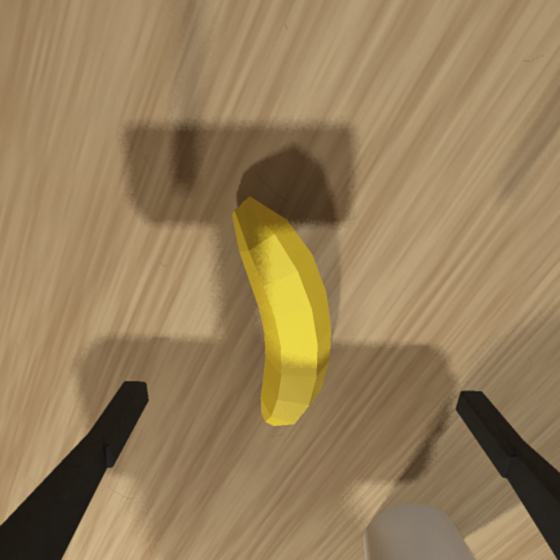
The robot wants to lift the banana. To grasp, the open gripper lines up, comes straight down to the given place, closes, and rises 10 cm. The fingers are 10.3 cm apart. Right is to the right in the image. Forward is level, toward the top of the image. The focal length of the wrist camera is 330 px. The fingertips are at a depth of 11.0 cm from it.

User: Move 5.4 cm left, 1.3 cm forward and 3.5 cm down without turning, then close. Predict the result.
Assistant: A finger hits the banana on the way in.

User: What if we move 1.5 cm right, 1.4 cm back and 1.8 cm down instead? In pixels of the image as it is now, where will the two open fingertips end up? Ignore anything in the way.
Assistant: [207, 389] and [464, 396]
